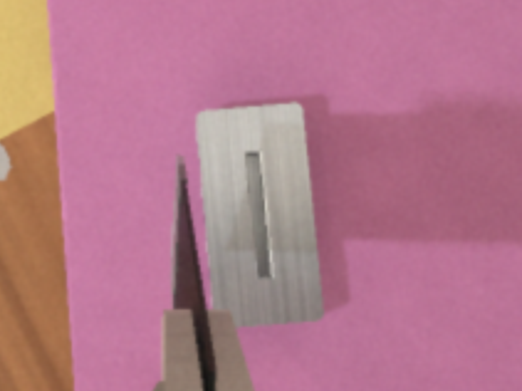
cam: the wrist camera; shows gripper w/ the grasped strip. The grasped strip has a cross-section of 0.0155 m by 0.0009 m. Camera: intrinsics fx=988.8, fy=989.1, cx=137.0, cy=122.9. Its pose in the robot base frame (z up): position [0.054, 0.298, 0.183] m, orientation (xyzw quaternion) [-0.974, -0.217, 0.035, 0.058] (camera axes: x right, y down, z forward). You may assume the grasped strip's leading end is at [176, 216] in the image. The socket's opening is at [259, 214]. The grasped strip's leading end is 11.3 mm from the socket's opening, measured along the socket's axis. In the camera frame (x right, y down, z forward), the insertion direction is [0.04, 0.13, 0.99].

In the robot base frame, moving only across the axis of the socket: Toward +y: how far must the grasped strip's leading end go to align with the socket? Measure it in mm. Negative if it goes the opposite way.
+5.2
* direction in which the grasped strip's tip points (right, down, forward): [0.00, -0.24, 0.97]
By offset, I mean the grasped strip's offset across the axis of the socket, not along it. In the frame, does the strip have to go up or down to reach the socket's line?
It has to go up in the frame.
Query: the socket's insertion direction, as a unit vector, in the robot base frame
[0.00, 0.00, -1.00]
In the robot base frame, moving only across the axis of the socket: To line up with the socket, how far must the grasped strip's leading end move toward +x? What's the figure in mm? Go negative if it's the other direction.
+9.6
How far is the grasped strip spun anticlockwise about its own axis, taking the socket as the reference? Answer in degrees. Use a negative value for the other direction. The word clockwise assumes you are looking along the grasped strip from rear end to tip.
-7
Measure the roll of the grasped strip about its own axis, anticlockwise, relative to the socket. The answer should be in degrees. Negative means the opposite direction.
-7
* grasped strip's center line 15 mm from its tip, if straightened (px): [175, 211]
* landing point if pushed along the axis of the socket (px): [176, 219]
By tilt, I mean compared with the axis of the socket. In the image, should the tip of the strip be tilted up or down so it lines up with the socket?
down
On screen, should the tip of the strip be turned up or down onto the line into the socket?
down
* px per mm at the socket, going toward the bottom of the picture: 7.6
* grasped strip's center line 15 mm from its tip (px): [181, 262]
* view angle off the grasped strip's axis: 19°
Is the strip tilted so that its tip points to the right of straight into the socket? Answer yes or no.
no
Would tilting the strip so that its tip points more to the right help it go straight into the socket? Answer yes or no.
yes
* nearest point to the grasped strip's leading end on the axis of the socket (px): [266, 210]
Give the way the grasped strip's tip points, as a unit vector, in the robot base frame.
[-0.19, 0.31, -0.93]
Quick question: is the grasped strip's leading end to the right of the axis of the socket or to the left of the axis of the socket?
left
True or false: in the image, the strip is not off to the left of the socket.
False
